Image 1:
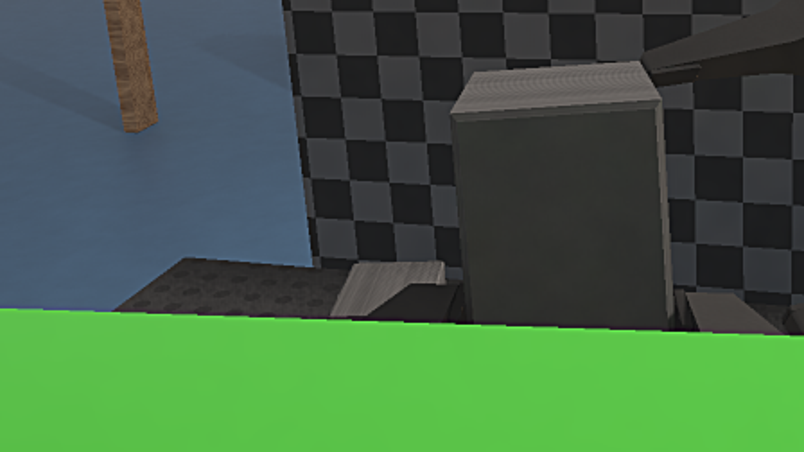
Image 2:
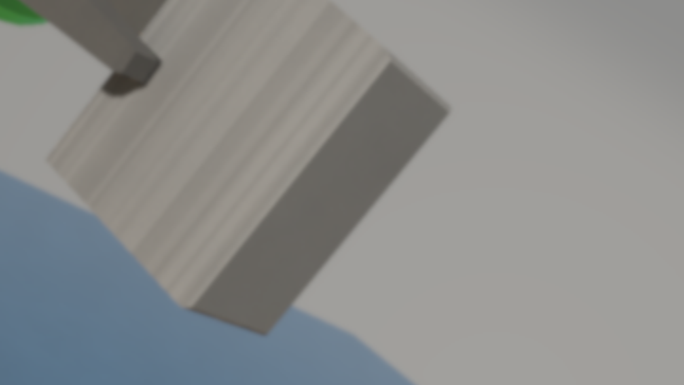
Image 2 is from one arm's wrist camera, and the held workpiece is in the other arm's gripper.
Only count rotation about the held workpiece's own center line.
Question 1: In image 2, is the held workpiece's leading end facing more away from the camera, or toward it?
toward

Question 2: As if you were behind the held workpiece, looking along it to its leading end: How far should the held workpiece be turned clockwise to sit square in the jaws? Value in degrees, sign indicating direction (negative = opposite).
5
